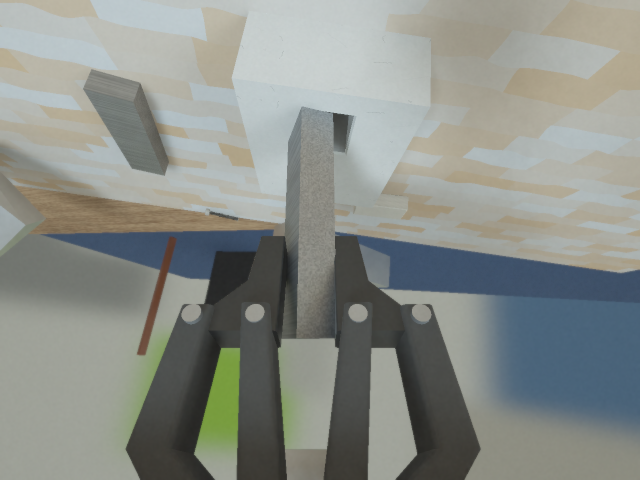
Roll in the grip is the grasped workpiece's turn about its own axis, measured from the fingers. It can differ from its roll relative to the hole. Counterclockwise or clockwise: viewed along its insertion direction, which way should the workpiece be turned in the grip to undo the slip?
It should be turned counterclockwise in the grip.
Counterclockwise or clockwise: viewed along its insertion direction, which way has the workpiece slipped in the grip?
It has slipped clockwise in the grip.
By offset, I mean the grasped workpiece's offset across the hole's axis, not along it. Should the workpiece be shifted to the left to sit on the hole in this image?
No
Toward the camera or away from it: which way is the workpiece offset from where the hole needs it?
Toward
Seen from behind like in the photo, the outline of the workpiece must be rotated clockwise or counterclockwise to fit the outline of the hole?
counterclockwise
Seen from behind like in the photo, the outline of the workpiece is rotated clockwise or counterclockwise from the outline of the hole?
clockwise
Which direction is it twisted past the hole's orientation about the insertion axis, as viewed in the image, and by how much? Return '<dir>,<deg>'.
clockwise,15
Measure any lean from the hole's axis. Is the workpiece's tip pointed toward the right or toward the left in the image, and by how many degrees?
Toward the left, 7°
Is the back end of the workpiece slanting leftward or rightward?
It slants rightward.
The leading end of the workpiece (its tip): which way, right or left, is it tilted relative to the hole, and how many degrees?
Left, 7°
